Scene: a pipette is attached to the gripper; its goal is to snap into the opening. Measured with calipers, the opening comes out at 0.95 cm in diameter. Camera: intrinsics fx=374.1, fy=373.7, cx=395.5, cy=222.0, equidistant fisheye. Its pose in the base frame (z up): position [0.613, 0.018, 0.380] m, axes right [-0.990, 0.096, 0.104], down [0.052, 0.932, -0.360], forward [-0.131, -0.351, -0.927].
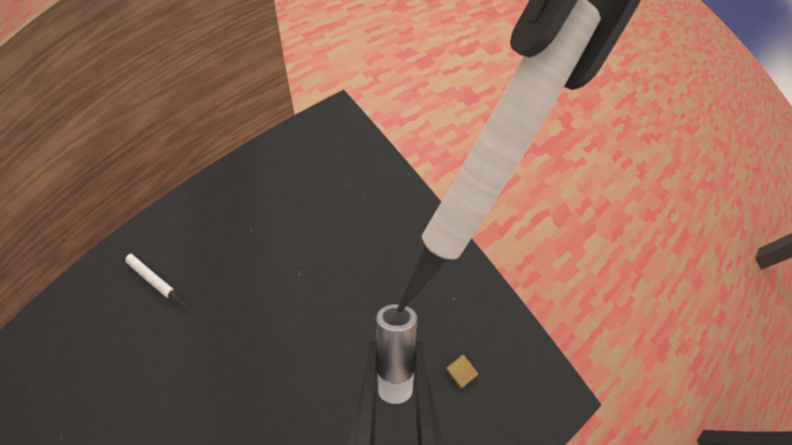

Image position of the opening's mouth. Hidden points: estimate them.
[396, 316]
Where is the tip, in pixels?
[399, 310]
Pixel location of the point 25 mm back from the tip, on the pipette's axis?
[437, 250]
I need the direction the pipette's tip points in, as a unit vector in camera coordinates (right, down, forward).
[-0.43, 0.79, 0.43]
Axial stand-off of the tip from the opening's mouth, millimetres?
6 mm
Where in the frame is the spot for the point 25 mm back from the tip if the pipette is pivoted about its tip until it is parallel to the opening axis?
[400, 241]
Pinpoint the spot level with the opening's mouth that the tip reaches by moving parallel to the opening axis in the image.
[398, 325]
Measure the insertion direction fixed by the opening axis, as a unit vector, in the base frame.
[0.00, 0.67, -0.74]
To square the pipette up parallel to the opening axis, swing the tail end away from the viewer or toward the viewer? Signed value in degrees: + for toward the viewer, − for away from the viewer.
-1.4
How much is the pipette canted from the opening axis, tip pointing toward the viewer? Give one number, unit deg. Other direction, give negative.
-1.4
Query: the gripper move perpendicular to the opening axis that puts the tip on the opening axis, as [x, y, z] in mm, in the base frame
[0.0, -3.3, -3.0]
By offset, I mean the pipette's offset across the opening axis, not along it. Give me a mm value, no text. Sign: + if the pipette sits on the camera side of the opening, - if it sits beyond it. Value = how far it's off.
4
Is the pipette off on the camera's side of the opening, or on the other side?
the camera's side
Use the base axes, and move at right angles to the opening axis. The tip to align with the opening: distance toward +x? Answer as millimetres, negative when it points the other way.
0
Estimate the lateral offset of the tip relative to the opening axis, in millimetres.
4 mm
